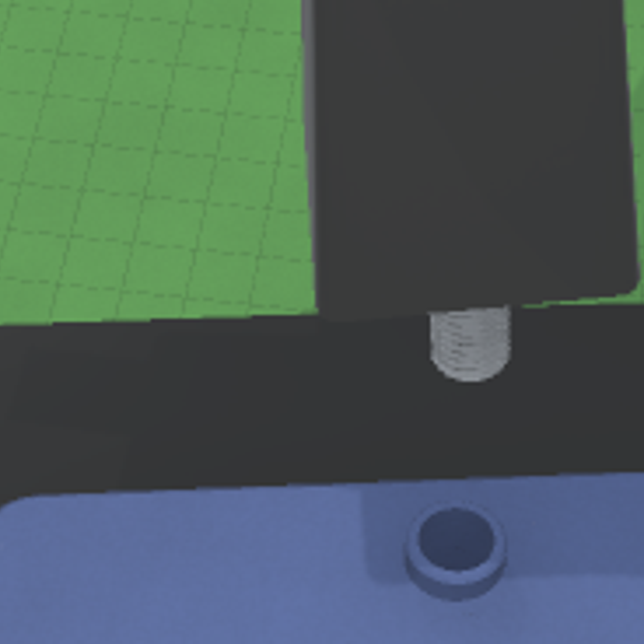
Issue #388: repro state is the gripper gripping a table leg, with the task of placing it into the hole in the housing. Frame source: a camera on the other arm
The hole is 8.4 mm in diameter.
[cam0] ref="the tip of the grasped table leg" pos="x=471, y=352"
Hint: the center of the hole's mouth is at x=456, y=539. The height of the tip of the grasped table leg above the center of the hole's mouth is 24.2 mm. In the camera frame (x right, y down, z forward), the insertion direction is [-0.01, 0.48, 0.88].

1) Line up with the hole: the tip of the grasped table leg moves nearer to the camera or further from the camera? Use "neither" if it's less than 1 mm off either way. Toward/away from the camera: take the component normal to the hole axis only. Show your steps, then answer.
Leading end at x=471, y=352, hole at x=456, y=539
Gap along the axis ≈ 24.2 mm
Pushed straight in, it lands at x=457, y=498
Its miss has a component of 41.4 px further from the camera
Scale that way ≈ 7.45 px/mm
Offset = 41.4 / 7.45 = 5.6 mm
So: Nearer

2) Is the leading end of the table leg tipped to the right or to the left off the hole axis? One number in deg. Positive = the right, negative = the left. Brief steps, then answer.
Leading end at x=471, y=352
30 mm back along its center line: x=463, y=125
If it were straight, that would be at x=493, y=123
The difference has a component of 29.1 px to the left
At about 11.55 px/mm, that's 29.1 / 11.55 = 2.5 mm
Its back end leans asin(2.5 / 30) = 5° that way, so its leading end points to the right
So: 5
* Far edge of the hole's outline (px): x=459, y=508
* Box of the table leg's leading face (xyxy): [432, 322, 509, 382]
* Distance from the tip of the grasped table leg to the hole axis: 5.6 mm
